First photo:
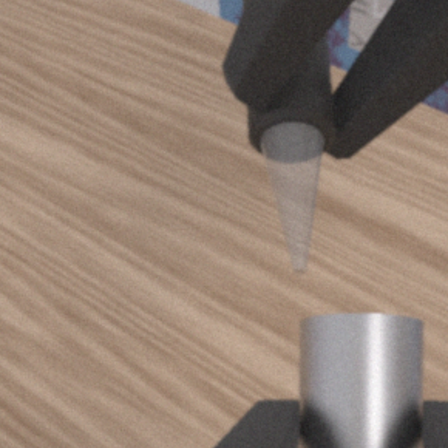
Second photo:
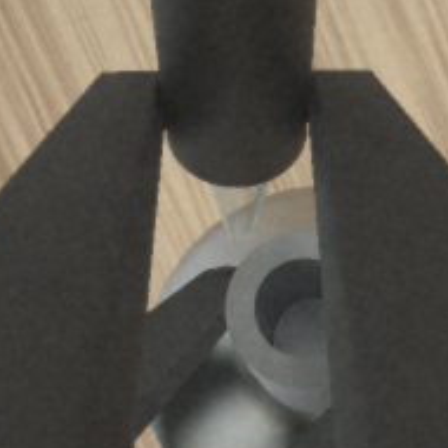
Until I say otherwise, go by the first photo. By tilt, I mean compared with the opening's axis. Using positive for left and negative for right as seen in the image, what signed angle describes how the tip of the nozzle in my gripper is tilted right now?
-4°
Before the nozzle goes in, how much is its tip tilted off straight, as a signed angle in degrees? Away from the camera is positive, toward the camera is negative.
-13°
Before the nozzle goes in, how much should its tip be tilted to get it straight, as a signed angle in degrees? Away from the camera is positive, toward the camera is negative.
+13°
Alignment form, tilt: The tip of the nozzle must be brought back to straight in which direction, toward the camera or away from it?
The tip must be brought back 13° away from the camera.
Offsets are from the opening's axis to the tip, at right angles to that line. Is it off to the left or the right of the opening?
left
